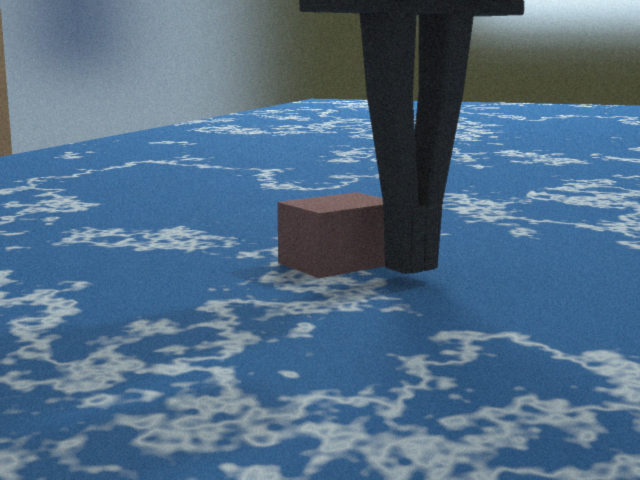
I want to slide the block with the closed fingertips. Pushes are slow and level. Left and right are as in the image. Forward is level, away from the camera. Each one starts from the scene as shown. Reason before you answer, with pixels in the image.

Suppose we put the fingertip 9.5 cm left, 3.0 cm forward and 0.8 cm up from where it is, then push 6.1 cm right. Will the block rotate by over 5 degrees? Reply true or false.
Center of mass: (339, 232)
Path: (189, 231) to (326, 231)
The line of the push goes through the center of mass.
That leaves almost no lever to turn it.
Answer: false

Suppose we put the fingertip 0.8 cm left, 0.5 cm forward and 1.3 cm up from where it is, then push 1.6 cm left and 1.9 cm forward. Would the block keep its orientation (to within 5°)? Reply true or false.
Center of mass: (339, 232)
Path: (391, 233) to (350, 224)
The line of the push goes through the center of mass.
That leaves almost no lever to turn it.
Answer: true
